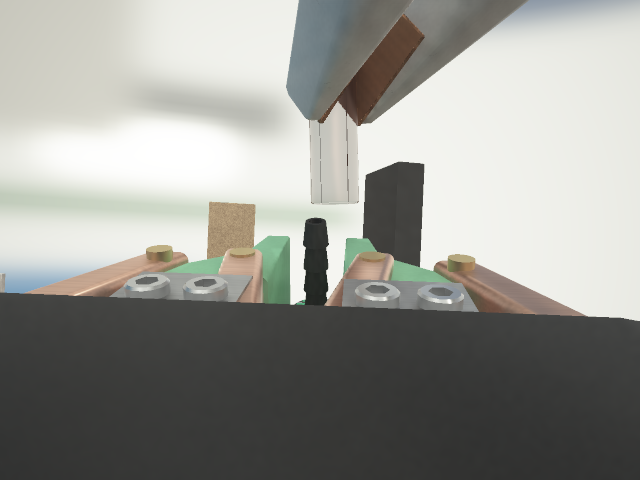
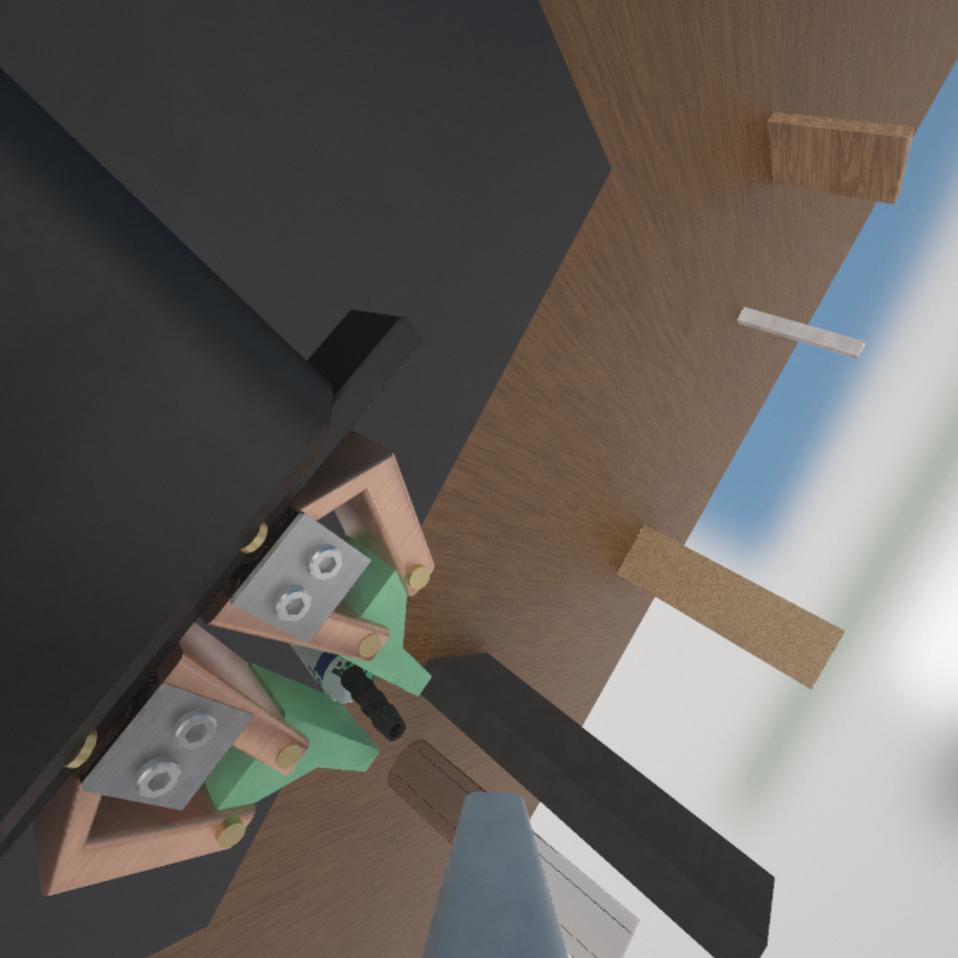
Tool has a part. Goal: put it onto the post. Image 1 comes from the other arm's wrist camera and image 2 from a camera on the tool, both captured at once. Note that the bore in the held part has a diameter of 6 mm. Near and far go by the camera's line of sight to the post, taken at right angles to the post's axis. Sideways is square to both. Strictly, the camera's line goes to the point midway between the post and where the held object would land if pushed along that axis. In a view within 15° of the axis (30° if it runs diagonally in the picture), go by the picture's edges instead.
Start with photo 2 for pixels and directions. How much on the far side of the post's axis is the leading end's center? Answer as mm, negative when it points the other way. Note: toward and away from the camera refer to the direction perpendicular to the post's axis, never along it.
6.0

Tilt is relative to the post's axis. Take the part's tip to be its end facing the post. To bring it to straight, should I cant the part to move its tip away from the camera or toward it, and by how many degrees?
Tip away from the camera, 19°

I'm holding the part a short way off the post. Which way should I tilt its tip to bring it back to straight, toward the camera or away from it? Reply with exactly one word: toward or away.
away

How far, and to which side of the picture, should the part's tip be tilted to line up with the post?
9° to the right

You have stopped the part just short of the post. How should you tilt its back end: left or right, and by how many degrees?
Left, 9°
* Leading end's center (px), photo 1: (334, 203)
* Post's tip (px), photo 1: (315, 221)
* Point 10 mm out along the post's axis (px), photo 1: (315, 174)
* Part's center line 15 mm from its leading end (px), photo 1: (333, 134)
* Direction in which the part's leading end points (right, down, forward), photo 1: [0.02, 1.00, 0.03]
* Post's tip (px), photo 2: (395, 730)
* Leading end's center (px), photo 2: (406, 762)
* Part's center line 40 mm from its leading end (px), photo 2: (580, 915)
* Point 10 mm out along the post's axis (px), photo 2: (420, 760)
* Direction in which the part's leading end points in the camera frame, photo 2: [-0.77, -0.37, 0.52]
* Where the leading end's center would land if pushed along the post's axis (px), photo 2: (401, 755)
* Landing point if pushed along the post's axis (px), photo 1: (334, 213)

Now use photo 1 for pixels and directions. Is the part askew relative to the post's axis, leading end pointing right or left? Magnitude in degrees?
Right, 1 degree

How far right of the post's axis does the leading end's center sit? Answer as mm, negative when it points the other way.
4.1

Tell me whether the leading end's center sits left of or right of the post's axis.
Right

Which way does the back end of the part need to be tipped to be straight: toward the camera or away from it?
The back end needs to be tipped toward the camera.

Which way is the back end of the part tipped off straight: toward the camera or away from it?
The back end is tipped away from the camera.
